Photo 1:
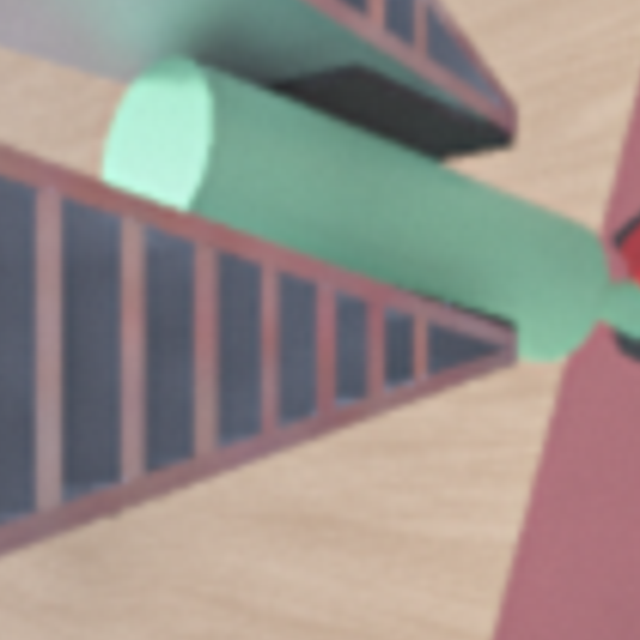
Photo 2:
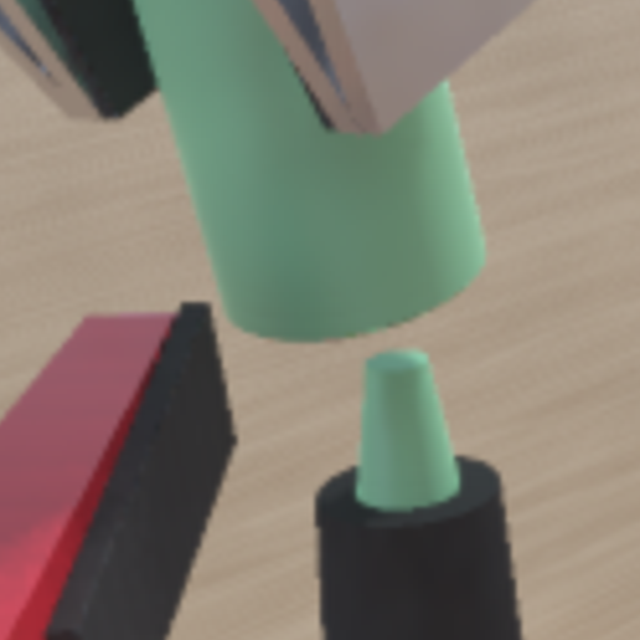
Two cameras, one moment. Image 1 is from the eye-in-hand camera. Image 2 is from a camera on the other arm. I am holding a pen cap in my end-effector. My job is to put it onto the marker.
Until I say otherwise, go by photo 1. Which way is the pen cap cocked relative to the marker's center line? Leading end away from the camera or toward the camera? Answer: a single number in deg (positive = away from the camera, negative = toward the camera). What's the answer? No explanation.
10
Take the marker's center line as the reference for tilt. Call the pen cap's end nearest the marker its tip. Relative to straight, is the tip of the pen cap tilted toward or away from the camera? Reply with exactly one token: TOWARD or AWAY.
AWAY
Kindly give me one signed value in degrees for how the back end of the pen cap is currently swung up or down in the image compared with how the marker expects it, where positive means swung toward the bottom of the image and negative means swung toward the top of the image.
-3°
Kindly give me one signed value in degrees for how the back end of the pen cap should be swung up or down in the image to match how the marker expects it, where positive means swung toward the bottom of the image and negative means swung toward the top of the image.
+3°
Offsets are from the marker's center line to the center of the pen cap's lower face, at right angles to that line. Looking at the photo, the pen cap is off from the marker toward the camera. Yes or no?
Yes
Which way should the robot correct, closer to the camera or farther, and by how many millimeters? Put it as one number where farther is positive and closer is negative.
+1.8 mm
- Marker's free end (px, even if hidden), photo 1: (584, 294)
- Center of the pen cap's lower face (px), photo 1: (553, 291)
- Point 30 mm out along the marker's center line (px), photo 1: (354, 229)
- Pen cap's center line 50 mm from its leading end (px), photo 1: (161, 153)
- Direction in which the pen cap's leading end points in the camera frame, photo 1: [0.67, 0.10, 0.74]
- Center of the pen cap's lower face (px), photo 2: (356, 281)
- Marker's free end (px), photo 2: (396, 360)
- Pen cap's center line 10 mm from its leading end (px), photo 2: (319, 136)
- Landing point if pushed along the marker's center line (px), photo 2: (365, 364)
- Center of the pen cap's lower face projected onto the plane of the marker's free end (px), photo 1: (592, 302)
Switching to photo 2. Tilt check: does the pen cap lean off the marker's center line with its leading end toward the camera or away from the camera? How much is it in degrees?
Away, 7°
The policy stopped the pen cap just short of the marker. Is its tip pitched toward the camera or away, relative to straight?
Its tip is pitched away from the camera.
